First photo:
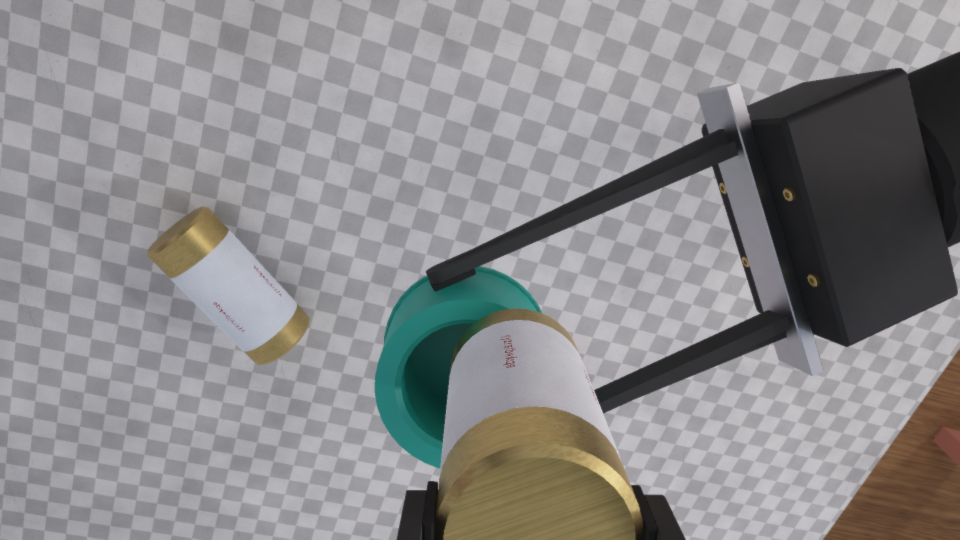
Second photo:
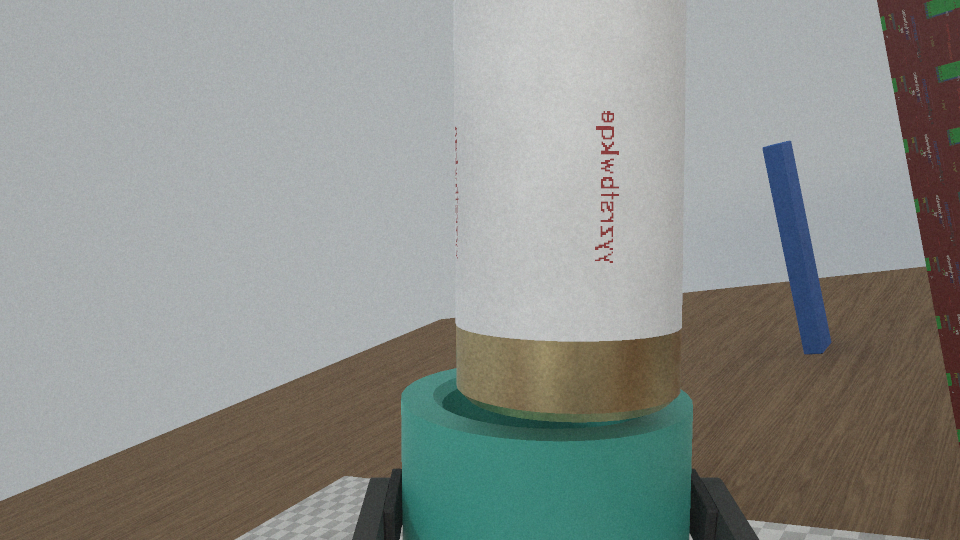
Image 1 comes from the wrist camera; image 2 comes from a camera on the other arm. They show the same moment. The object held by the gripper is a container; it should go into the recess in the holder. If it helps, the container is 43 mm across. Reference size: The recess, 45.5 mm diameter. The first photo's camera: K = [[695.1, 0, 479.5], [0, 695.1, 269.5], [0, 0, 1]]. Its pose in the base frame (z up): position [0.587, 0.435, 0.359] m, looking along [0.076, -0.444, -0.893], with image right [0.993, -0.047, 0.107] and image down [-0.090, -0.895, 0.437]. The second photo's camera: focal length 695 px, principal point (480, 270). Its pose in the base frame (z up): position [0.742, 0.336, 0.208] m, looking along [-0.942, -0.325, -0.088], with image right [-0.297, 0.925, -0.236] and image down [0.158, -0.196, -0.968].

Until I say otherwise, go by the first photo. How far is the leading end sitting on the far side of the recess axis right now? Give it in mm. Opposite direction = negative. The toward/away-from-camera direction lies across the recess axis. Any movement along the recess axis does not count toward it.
-7.5

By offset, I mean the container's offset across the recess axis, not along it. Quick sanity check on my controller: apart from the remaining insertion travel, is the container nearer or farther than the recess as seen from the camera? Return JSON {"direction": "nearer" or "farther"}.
{"direction": "nearer"}

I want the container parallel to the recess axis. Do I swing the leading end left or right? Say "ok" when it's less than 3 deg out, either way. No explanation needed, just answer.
ok

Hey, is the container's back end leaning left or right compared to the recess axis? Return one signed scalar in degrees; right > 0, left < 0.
-1

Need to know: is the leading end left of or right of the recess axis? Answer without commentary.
Right

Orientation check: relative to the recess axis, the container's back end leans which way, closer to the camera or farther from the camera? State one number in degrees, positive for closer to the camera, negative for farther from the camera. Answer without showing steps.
-1

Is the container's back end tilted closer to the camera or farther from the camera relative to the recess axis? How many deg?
Farther, 1 deg
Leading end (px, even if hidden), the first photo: (515, 368)
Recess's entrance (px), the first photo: (467, 388)
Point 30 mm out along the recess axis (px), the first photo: (467, 428)
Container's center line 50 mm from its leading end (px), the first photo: (525, 440)
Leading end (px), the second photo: (566, 393)
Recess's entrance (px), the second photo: (544, 393)
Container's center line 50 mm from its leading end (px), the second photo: (567, 135)
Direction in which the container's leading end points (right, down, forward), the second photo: [0.00, 1.00, 0.07]
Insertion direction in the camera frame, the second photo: [0.00, 1.00, 0.09]
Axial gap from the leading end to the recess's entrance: 4.9 mm
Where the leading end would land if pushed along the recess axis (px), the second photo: (566, 418)
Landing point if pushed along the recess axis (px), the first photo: (514, 363)
